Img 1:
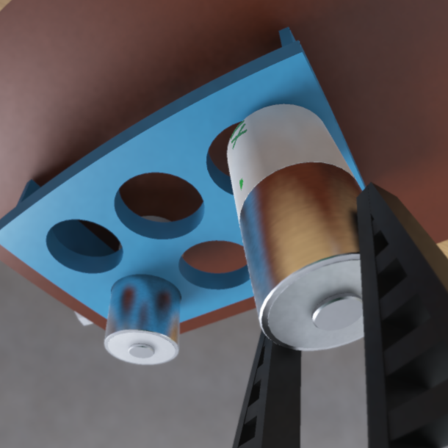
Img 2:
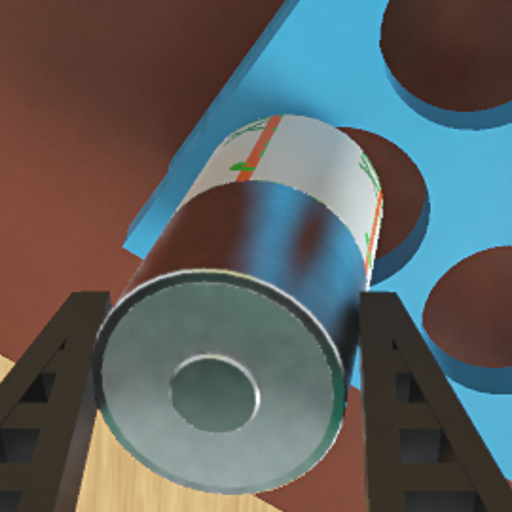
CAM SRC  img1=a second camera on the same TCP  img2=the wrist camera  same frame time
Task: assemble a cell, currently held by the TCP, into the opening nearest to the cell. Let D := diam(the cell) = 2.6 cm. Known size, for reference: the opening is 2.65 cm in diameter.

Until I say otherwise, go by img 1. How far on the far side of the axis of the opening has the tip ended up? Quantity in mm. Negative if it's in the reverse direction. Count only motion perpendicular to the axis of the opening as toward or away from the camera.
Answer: -4.3
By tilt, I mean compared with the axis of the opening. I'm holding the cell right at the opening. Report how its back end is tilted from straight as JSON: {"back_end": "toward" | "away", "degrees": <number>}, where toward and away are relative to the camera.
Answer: {"back_end": "toward", "degrees": 4}
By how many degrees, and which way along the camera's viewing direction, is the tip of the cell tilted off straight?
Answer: 4° away from the camera
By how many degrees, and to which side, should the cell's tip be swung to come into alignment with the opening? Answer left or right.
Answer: 7 degrees, right
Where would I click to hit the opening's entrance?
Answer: x=257, y=161
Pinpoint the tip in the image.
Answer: x=278, y=150
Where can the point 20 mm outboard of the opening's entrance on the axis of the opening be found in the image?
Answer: x=261, y=216
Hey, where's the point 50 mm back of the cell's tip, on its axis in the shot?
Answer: x=337, y=309
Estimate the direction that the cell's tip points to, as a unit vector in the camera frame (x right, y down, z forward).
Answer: [-0.27, -0.72, 0.64]
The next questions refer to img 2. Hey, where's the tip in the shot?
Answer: x=291, y=201
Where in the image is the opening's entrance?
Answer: x=338, y=212
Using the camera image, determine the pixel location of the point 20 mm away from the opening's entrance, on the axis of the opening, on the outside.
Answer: x=340, y=280
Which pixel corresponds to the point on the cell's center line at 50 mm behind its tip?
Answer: x=216, y=389
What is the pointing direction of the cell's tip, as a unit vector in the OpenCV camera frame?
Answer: [0.12, -0.36, 0.92]
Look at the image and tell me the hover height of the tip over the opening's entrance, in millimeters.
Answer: 1.7 mm
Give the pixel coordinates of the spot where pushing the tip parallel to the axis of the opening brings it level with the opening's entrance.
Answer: x=291, y=196
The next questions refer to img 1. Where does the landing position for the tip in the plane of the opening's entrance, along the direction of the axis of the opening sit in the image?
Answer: x=278, y=146
